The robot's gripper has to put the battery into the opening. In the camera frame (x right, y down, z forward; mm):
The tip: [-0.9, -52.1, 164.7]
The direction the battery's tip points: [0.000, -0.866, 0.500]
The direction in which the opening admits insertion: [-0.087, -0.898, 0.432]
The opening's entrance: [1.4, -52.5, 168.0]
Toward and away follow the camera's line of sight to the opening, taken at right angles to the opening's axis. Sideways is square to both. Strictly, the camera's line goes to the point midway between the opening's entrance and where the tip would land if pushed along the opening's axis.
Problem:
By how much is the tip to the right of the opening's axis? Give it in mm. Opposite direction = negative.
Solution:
-2.2
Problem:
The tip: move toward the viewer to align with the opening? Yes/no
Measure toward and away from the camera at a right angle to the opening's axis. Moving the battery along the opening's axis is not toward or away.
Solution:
No
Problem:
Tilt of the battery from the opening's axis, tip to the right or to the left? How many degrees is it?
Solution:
Right, 4.6°
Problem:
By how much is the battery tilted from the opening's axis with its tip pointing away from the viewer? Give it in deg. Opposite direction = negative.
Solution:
4.7
